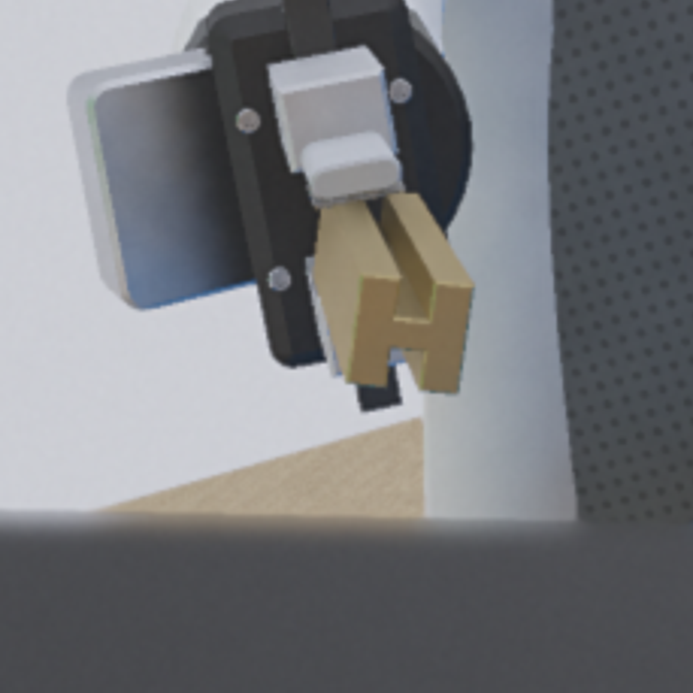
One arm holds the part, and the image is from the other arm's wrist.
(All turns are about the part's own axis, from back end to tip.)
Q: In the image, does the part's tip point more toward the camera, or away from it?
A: Toward
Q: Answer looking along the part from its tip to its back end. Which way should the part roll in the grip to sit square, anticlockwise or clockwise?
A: Anticlockwise
